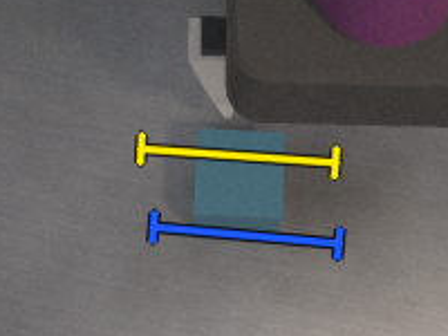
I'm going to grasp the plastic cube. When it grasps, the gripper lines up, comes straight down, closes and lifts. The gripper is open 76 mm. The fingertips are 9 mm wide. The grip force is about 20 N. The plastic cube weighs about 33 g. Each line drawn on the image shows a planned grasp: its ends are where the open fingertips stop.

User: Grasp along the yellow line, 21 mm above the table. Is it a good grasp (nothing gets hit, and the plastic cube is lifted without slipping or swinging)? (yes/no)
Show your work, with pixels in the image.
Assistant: Open fingertips: (141, 148) and (335, 162)
Way in: clear.
The fingers overlap it by 12 mm from their tips.
Width at the pads: 32 mm
Once gripped, the pads press on it head-on.
Weight: about 33 g
Center of mass: (238, 183), 10 mm horizontally from the middle of where it's gripped
The pads can hold that.
Answer: yes
